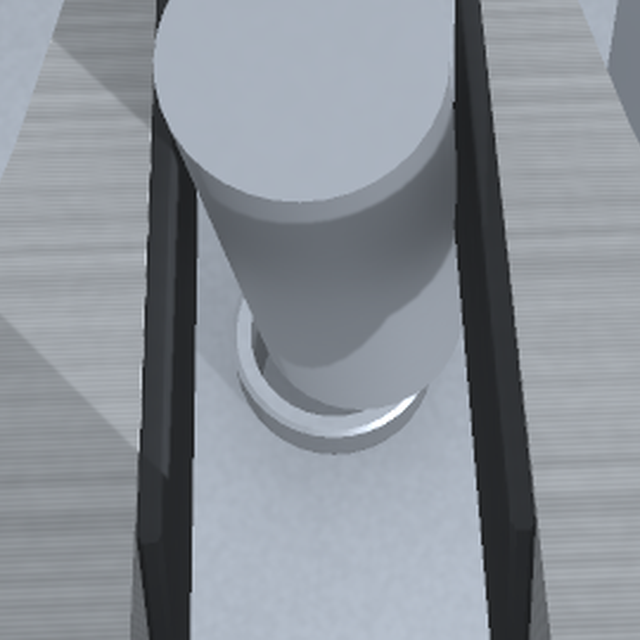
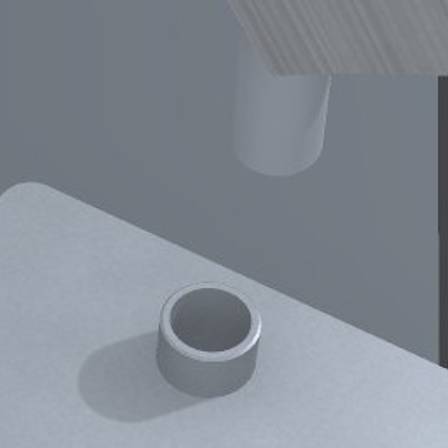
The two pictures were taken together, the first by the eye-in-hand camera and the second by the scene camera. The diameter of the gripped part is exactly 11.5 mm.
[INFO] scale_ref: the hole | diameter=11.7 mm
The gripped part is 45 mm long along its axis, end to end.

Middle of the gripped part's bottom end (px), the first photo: [361, 307]
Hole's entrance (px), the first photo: [333, 333]
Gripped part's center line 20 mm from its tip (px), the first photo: [339, 218]
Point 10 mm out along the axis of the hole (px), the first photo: [332, 306]
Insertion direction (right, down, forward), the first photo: [0.01, 0.30, 0.95]
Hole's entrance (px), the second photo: [210, 319]
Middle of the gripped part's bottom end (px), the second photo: [277, 141]
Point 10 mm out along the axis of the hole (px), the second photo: [216, 275]
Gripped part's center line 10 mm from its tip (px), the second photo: [282, 89]
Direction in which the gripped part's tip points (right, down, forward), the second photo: [0.09, 0.55, 0.83]
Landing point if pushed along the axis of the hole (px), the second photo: [250, 321]
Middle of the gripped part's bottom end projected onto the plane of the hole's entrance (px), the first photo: [360, 409]

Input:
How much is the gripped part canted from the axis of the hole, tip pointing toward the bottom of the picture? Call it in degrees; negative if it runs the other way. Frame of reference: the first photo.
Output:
1

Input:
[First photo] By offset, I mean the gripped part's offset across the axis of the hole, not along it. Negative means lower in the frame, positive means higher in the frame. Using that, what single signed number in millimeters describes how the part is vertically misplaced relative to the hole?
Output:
-5.3 mm

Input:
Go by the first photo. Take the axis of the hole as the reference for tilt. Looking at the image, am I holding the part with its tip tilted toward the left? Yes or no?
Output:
No
